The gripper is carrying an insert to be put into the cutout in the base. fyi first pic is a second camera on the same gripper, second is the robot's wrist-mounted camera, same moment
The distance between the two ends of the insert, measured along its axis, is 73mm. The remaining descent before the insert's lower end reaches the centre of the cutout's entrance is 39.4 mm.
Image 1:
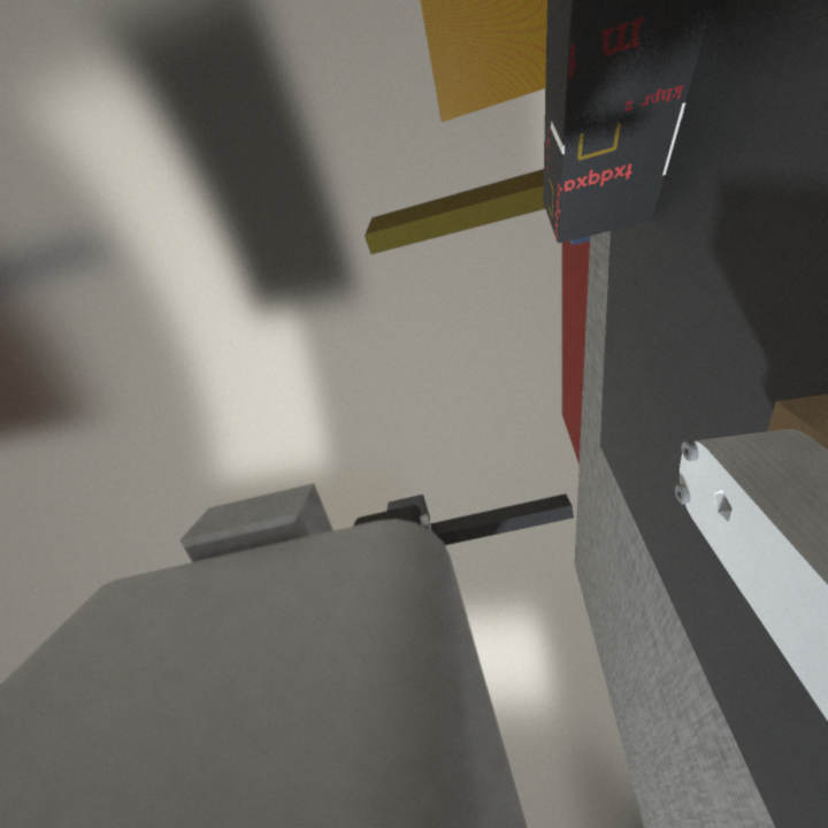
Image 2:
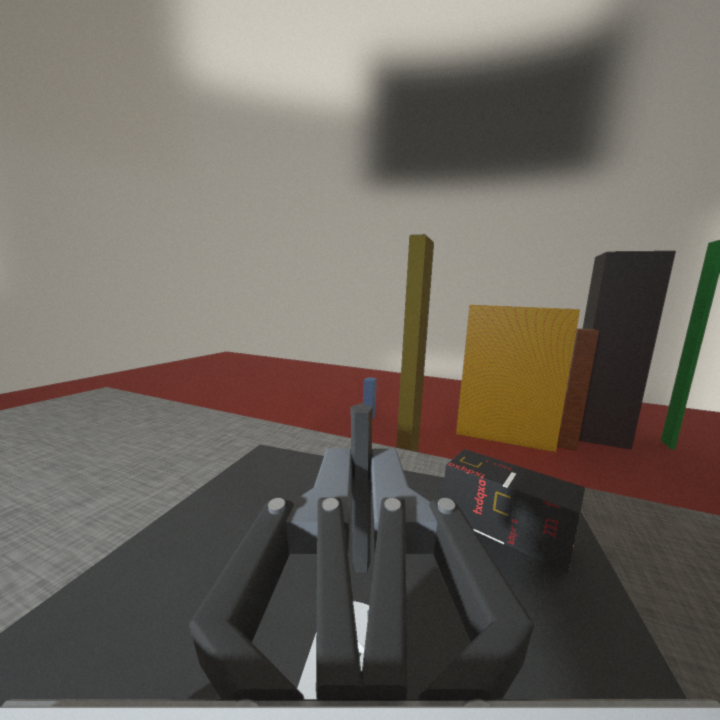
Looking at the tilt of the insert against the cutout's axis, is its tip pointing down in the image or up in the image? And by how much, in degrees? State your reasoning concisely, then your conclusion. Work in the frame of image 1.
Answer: Tip at (569, 505)
30 mm back along its center line: (473, 526)
If it were straight, that would be at (471, 515)
The difference has a component of 11.1 px down in the image
At about 3.26 px/mm, that's 11.1 / 3.26 = 3.4 mm
Its back end leans asin(3.4 / 30) = 7° that way, so its tip points up in the image
Final answer: up, 7 degrees
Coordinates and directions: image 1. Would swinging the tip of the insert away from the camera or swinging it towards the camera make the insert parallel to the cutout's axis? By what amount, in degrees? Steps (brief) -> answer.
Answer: If it were straight, the insert would be seen about 82° from end-on
It's seen about 77° from end-on
Its back end leans 82 - 77 = 5° towards the camera, so its tip points away from the camera
Final answer: towards, 5 degrees
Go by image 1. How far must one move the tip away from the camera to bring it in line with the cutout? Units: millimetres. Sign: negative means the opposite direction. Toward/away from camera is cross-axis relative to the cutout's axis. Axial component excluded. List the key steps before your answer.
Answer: Image 1: tip at (569, 505), cutout at (722, 505)
Image 2: tip at (361, 565), cutout at (353, 650)
Let g be the gap along the axis, d the offset away from image 1's camera, and s the offset downward in image 1
s ≈ -4.0 mm
In image 1 it looks 36.7 mm out along the axis: 0.91 g + 0.41 d + 0.01 s = 36.7
In image 2 it looks 1.8 mm across the axis (right is positive): -0.61 d - 0.79 s = 1.8
Solving: g = 39.4 mm, d = 2.2 mm
Final answer: -2.2
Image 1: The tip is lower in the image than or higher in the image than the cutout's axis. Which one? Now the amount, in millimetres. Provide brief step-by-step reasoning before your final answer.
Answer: Tip at (569, 505), cutout at (722, 505)
Gap along the axis ≈ 39.4 mm
Pushed straight in, it lands at (714, 491)
Its miss has a component of 15.2 px up in the image
Scale that way ≈ 3.77 px/mm
Offset = 15.2 / 3.77 = 4.0 mm
Final answer: higher, 4.0 mm
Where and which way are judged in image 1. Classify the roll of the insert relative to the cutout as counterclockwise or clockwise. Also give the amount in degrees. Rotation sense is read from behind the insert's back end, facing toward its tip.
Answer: counterclockwise, 12 degrees
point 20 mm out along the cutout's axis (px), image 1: (643, 512)
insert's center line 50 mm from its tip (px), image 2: (361, 465)
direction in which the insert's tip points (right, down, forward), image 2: [0.00, 0.94, 0.35]
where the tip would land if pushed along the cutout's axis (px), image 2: (358, 641)
